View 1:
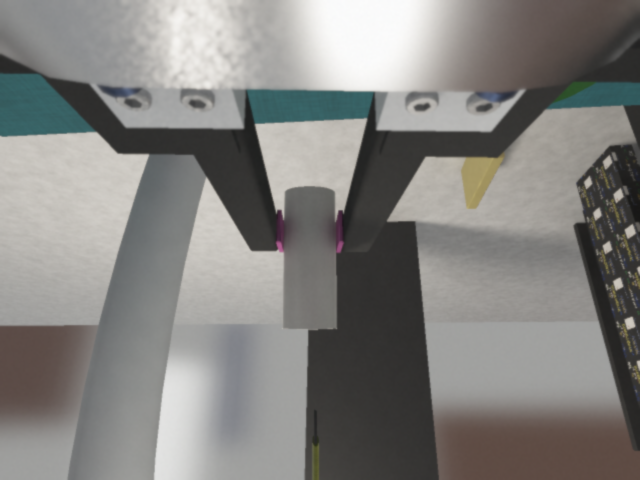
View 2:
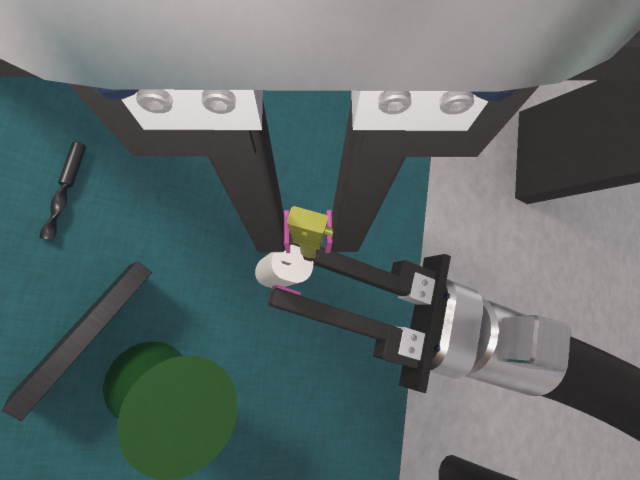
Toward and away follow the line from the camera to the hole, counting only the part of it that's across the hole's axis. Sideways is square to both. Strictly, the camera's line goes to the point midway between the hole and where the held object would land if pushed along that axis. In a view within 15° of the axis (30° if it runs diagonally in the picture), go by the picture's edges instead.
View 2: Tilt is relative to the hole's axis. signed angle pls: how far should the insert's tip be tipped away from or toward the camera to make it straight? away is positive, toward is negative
-13°
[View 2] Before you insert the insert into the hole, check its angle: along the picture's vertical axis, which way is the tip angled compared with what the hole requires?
Down
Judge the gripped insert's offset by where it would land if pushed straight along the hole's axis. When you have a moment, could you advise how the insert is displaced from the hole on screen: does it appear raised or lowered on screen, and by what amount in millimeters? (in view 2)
Lowered, 3.0 mm
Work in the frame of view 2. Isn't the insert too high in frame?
No
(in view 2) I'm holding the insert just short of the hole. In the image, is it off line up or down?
down
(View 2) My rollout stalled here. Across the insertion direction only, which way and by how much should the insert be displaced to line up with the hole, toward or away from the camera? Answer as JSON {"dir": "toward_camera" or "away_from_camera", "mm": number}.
{"dir": "toward_camera", "mm": 2.0}
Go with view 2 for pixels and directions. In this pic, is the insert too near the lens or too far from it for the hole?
Too far
